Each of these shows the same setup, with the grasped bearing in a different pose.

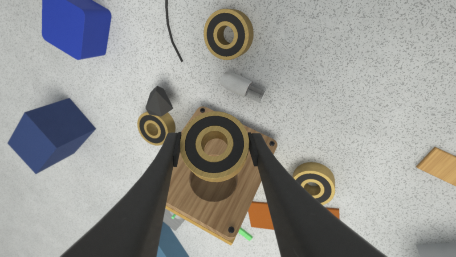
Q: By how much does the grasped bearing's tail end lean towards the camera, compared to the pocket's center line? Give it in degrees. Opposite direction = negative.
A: 11.3
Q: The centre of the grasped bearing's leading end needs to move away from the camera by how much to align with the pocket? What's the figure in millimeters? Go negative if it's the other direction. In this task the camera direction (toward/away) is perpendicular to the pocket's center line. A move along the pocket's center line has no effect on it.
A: 3.5
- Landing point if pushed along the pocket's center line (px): [213, 181]
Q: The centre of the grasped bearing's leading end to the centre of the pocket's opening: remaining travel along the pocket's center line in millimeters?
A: Can't tell exactly at this size: about 52 to 75 mm. A closer look would settle it.

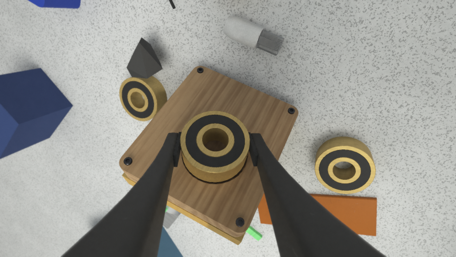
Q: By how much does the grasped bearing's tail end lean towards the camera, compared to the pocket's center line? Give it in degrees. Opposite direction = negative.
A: 0.0
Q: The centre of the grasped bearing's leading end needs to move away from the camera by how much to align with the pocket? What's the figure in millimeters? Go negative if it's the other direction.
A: 0.0
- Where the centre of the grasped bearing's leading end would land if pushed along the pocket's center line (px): [214, 151]
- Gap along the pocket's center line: 1.0 mm

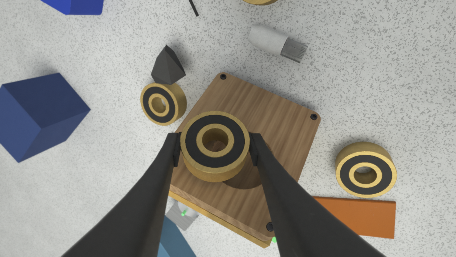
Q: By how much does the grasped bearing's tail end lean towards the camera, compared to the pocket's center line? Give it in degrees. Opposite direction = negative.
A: 1.0
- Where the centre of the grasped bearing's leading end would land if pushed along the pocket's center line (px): [214, 154]
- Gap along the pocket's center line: 5.0 mm
